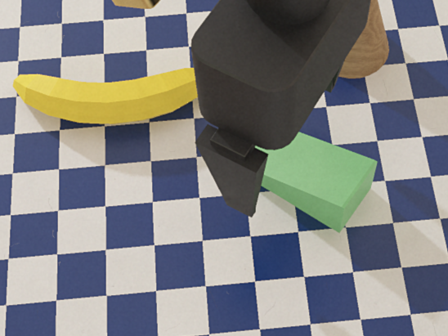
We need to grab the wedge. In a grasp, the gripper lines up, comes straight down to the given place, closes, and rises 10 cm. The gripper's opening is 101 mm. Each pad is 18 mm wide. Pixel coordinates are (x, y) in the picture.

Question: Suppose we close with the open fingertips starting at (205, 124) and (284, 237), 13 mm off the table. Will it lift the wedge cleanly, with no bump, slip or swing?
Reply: No
